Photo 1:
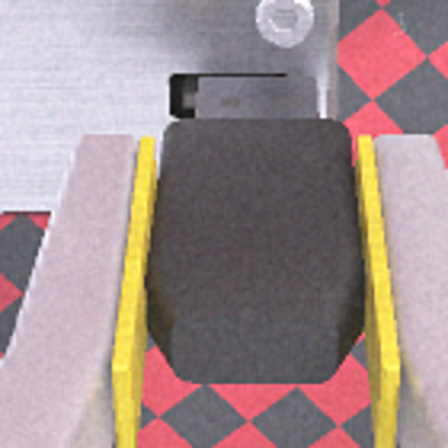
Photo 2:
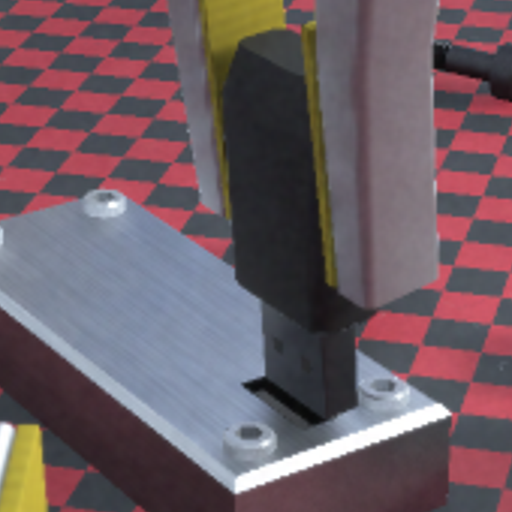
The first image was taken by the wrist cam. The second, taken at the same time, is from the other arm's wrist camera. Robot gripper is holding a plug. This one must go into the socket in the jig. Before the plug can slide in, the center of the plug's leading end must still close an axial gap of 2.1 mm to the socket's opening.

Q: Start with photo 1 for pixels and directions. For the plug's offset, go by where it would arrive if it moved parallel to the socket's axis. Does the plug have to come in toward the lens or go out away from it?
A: out
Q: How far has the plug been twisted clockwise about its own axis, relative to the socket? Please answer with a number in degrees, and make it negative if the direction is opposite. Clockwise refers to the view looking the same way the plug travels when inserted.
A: 0
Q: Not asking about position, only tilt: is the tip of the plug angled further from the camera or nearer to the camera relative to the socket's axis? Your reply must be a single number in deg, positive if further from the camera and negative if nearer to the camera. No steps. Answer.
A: -4
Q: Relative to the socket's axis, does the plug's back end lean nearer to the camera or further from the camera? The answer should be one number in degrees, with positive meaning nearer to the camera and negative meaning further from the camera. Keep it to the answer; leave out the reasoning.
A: -4
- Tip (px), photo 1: [257, 95]
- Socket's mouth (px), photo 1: [229, 95]
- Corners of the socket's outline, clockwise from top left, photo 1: [168, 74], [289, 73], [289, 117], [169, 117]
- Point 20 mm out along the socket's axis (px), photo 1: [225, 188]
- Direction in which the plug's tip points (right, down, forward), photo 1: [0.01, -0.44, 0.90]
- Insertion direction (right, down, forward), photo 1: [0.00, -0.38, 0.92]
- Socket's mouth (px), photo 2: [288, 400]
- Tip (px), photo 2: [311, 392]
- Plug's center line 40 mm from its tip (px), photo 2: [293, 58]
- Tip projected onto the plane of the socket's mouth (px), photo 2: [311, 409]
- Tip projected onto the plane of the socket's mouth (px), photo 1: [257, 86]
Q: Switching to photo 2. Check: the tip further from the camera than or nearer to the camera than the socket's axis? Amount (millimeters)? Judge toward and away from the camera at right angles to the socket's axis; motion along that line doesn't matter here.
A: Nearer, 1.8 mm
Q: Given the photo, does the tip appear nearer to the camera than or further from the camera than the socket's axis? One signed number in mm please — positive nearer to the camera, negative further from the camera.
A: 1.8
